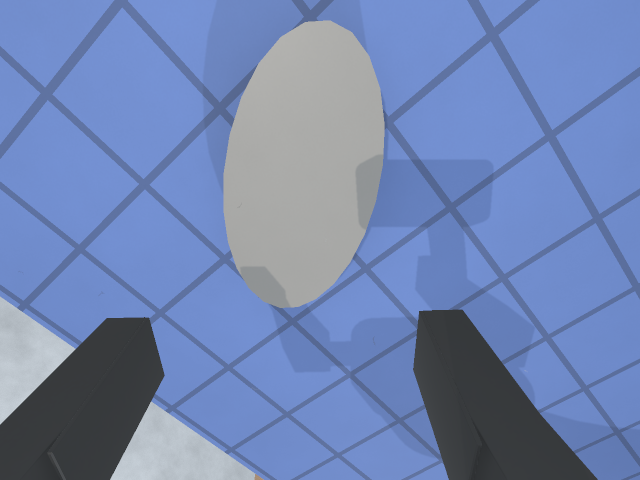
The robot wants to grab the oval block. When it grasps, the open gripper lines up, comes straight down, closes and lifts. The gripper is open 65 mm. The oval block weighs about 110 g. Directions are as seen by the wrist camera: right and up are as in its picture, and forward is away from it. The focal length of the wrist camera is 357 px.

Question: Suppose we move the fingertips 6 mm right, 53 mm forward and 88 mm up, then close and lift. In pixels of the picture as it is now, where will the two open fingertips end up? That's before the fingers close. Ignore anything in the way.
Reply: [232, 89] and [394, 84]

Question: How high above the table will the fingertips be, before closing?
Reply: 6 mm

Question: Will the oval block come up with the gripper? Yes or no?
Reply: Yes
